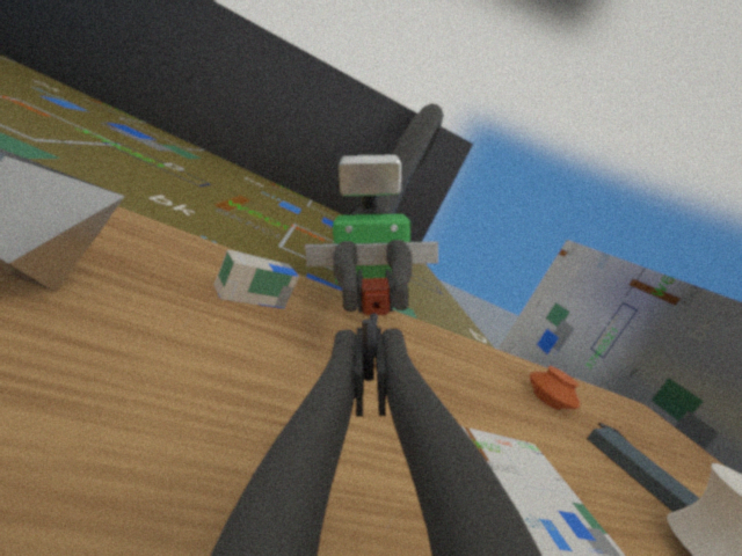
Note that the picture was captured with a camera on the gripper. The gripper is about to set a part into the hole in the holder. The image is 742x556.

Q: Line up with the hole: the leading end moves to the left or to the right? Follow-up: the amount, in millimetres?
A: Right, 1.4 mm

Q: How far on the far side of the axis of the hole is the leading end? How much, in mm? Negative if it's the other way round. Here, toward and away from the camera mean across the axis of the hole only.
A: -0.1

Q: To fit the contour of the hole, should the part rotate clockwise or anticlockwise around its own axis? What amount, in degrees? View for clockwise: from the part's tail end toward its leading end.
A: Hard to tell from this view: probably between 23 degrees clockwise and 12 degrees anticlockwise. I'd look again from closer, or from another side.

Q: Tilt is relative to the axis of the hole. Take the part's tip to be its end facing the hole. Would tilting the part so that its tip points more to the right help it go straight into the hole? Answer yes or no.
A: no

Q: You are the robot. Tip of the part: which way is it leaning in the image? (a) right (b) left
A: a

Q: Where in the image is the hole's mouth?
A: (376, 305)

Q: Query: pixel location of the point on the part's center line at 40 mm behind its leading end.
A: (369, 360)

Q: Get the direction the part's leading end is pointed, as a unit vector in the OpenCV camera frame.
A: [0.04, -0.26, 0.97]

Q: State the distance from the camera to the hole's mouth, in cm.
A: 17.5 cm

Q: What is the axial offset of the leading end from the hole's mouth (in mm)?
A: 14.4 mm

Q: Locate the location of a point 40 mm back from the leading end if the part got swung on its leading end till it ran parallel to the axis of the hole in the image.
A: (376, 360)

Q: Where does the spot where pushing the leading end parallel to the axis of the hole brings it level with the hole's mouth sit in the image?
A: (373, 305)

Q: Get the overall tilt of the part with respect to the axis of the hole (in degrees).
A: 3 degrees
